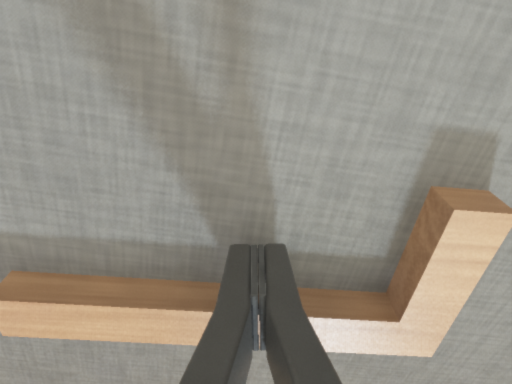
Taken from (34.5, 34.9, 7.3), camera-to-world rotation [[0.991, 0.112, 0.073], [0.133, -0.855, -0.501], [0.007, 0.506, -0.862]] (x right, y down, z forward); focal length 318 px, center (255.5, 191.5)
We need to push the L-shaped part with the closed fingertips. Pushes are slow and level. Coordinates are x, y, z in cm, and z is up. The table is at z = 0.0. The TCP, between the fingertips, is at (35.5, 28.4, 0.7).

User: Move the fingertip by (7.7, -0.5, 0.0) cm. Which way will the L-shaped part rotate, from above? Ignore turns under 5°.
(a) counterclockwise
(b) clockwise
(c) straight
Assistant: b
